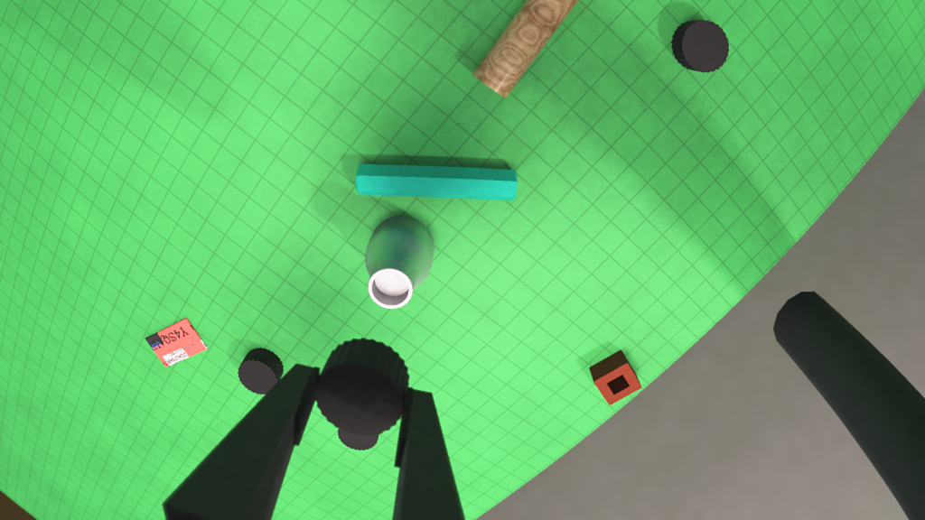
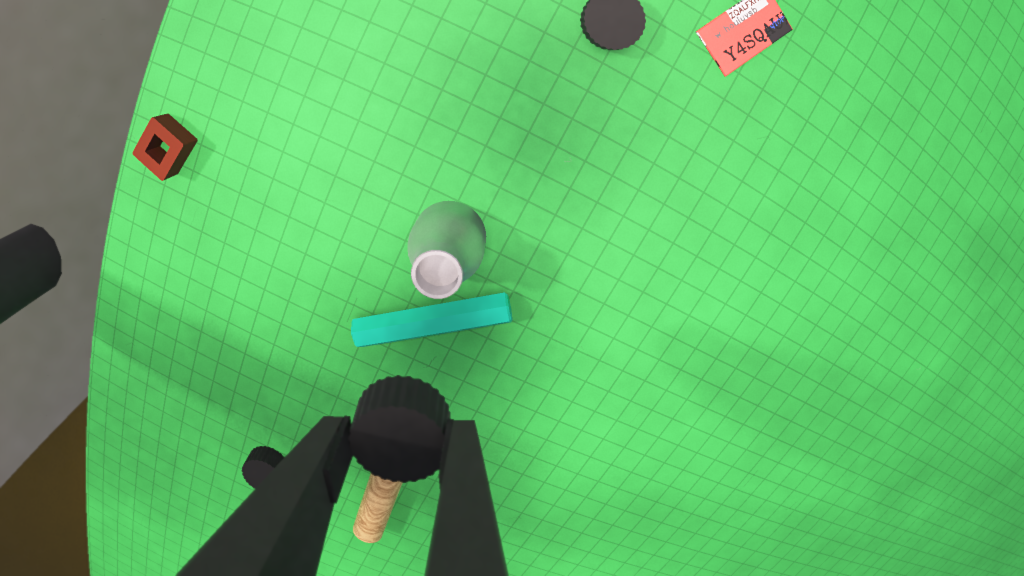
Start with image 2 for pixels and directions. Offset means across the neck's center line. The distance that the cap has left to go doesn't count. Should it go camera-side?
Yes.

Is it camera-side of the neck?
No.

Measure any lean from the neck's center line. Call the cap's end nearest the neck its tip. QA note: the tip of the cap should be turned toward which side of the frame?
Right

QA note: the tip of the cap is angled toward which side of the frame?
Left

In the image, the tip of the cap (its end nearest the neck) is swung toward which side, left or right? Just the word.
left
